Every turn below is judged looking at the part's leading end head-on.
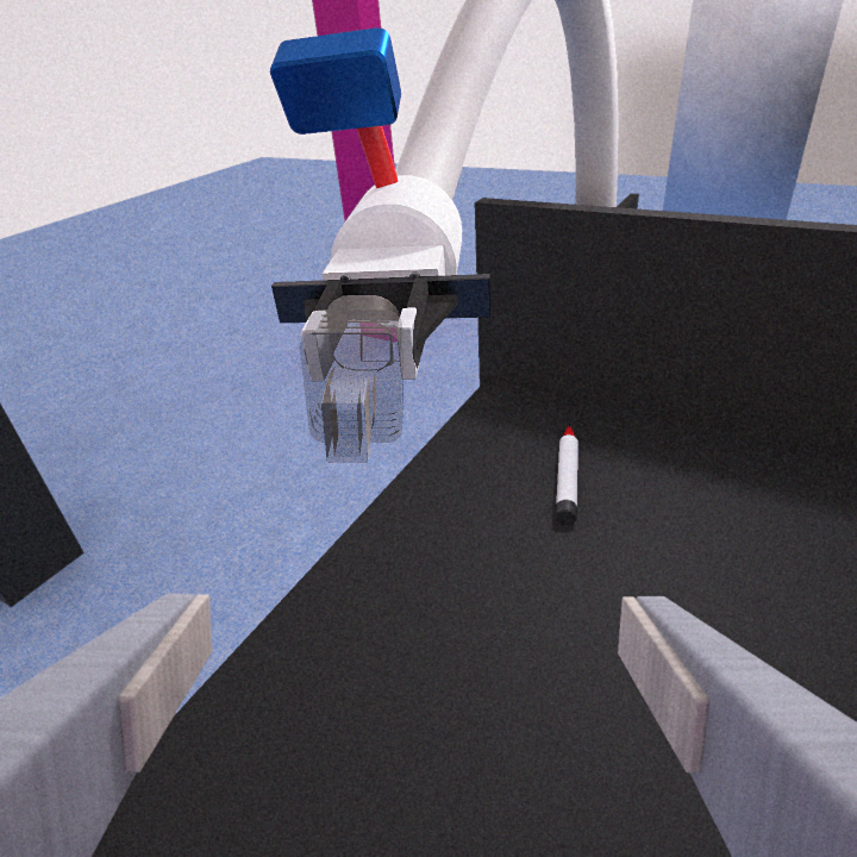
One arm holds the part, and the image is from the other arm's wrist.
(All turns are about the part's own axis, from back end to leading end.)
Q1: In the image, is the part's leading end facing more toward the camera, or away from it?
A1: Toward
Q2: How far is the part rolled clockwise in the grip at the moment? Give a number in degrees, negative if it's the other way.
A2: 4.5
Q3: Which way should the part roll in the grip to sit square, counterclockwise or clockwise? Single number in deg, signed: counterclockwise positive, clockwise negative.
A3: 4.5
